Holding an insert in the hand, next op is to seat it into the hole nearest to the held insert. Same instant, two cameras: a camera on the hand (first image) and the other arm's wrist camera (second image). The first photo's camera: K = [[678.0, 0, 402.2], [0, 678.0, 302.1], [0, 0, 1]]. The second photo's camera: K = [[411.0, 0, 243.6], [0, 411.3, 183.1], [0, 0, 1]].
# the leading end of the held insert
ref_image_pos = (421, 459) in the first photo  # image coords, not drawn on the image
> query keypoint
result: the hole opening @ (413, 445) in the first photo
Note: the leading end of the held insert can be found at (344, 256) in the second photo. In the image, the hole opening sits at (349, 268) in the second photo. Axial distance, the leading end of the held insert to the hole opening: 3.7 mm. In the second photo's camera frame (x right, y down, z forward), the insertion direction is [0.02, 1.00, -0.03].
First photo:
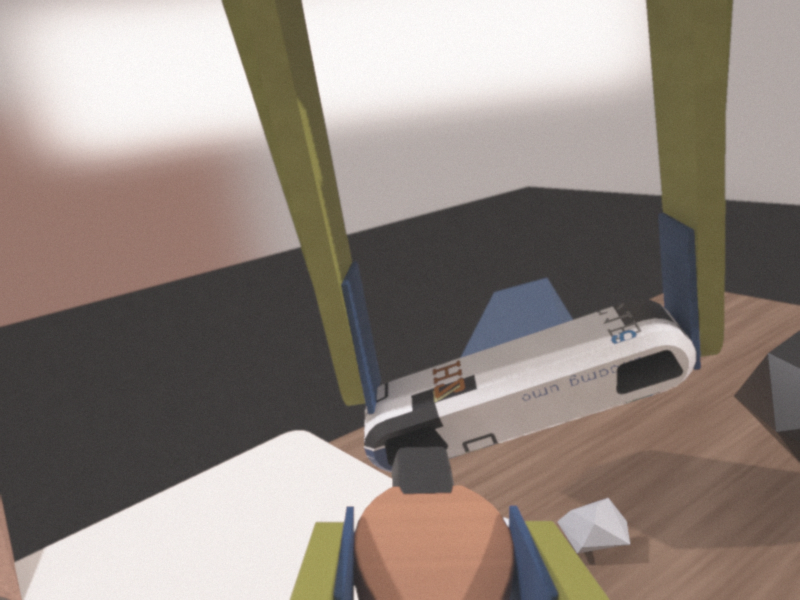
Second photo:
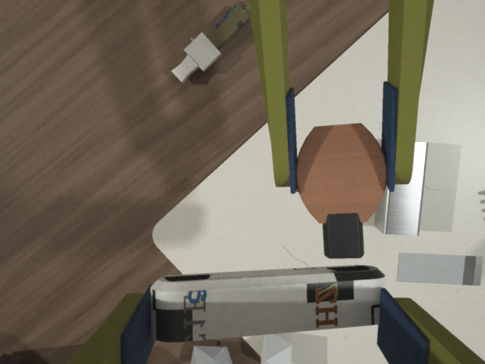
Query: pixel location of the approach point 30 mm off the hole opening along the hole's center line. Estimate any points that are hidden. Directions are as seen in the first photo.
(419, 554)
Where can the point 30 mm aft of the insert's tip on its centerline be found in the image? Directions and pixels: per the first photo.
(434, 571)
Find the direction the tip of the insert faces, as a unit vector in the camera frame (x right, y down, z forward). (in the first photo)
[-0.05, -0.45, 0.89]
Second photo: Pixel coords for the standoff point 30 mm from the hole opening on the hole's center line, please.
(347, 175)
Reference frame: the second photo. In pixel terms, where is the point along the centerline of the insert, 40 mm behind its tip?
(337, 133)
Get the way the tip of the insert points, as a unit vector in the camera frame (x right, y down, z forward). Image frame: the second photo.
[0.05, 1.00, -0.01]
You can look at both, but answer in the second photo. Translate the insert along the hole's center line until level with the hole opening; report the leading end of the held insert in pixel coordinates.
(344, 268)
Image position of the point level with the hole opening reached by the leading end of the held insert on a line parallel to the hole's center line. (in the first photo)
(420, 447)
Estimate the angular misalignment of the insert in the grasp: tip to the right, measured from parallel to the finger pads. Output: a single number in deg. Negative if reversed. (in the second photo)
2
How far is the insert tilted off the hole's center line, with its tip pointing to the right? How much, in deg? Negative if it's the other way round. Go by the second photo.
2
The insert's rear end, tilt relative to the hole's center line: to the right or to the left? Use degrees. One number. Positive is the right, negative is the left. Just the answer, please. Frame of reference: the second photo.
-2
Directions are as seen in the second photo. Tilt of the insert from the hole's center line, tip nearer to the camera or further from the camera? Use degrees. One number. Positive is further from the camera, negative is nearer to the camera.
1
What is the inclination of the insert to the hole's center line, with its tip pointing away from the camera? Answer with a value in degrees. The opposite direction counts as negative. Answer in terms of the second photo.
1
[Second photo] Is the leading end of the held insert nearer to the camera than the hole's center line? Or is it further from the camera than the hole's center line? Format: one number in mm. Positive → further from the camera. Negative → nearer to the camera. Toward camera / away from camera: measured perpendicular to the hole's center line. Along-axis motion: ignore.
0.5
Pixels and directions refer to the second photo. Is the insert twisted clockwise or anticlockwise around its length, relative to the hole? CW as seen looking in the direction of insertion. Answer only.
clockwise
